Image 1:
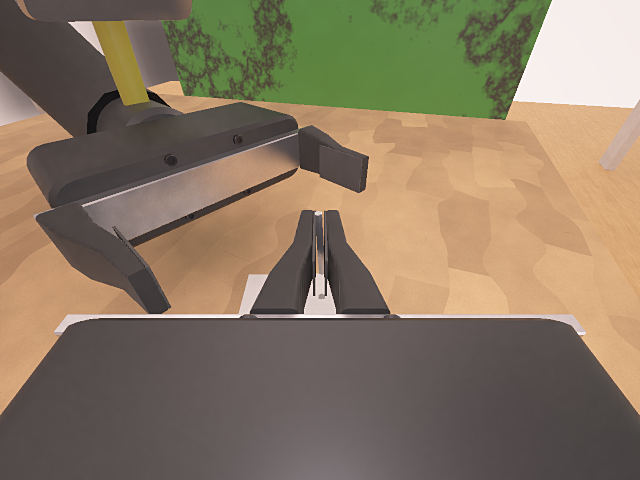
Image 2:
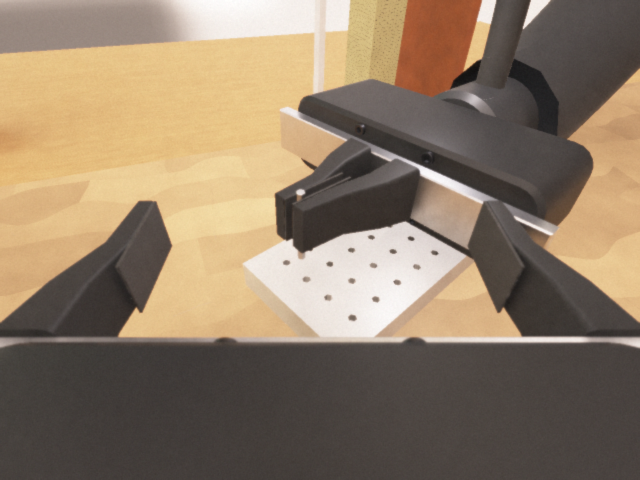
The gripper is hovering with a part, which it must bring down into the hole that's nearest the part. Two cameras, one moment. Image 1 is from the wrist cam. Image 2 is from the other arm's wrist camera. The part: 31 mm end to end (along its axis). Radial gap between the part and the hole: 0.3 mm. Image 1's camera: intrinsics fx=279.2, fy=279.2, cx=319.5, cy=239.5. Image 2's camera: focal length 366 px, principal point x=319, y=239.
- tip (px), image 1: x=322, y=272
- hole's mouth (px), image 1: x=321, y=296
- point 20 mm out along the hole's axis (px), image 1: x=320, y=266
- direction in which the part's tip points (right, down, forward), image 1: [0.05, 0.78, 0.62]
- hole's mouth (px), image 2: x=306, y=279
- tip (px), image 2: x=301, y=257
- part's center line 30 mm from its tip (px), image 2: x=300, y=195
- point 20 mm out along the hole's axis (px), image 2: x=306, y=243
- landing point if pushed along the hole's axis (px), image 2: x=301, y=281
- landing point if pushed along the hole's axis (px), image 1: x=322, y=292
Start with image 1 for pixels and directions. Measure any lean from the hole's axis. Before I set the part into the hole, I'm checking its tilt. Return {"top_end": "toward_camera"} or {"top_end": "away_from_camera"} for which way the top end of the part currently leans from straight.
{"top_end": "away_from_camera"}
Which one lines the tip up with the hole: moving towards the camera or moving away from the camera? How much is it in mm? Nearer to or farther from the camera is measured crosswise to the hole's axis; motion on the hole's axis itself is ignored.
towards, 2.3 mm
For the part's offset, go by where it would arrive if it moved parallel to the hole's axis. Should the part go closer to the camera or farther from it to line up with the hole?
Closer
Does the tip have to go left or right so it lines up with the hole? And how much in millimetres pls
left, 0.4 mm
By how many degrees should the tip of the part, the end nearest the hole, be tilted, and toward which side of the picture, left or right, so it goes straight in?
2° to the left
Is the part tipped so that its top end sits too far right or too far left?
left
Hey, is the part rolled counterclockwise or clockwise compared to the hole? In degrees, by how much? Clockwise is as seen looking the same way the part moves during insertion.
Can't tell exactly from this view: somewhere between 22° clockwise and 13° counterclockwise. A closer look or another angle would help.
